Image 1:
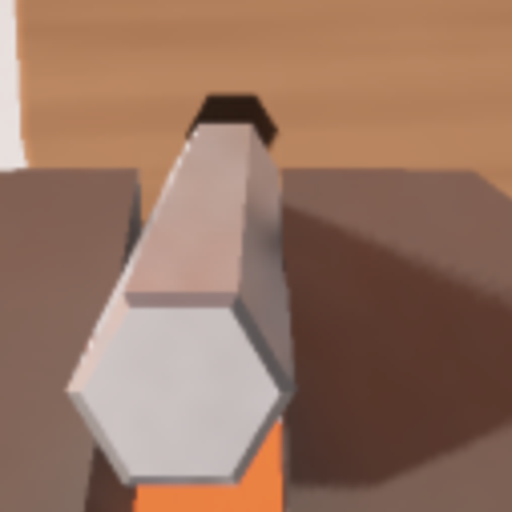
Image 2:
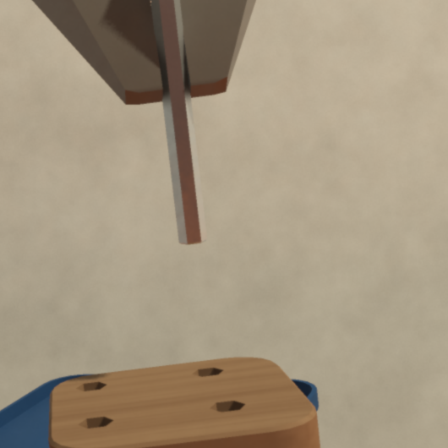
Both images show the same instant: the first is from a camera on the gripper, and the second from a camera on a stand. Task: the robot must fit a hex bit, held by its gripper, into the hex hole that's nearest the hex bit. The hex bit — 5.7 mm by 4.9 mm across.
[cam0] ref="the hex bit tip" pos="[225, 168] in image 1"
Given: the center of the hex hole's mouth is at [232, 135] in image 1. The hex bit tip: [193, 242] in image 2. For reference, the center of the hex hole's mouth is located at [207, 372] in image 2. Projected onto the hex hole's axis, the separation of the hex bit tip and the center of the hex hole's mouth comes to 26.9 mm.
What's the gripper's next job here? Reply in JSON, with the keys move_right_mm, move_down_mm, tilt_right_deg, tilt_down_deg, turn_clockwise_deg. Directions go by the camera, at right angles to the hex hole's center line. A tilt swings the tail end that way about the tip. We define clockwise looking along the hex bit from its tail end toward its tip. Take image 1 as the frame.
{"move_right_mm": 0.0, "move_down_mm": 0.3, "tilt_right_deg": 0, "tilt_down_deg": 0, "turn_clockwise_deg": -1}
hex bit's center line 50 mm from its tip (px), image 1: [193, 327]
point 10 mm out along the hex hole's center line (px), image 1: [230, 147]
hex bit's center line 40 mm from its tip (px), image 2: [170, 42]
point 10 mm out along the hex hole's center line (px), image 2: [202, 324]
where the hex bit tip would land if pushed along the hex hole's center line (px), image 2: [208, 372]
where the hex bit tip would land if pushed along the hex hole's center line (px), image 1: [232, 131]
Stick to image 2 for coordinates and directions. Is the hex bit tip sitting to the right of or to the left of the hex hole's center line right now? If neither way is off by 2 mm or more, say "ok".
ok
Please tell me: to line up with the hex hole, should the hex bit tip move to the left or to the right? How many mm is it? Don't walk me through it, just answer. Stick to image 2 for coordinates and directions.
0.0 mm
